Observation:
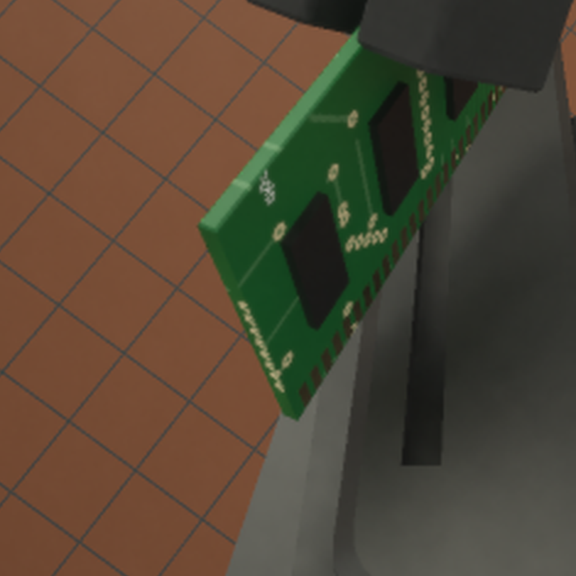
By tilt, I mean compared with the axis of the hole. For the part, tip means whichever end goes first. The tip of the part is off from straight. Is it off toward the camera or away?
away

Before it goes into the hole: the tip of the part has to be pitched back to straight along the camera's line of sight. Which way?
Toward the lens

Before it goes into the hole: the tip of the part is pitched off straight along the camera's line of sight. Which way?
Away from the lens

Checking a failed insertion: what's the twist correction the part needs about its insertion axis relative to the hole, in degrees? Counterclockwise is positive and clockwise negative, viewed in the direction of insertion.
25°

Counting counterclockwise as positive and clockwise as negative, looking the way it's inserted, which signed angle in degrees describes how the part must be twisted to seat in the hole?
25°

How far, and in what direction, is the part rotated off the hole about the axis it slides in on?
25 degrees clockwise

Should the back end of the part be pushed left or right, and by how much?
Right, 2°

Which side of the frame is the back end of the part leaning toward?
Left

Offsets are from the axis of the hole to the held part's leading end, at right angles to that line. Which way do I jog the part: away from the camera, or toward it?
away
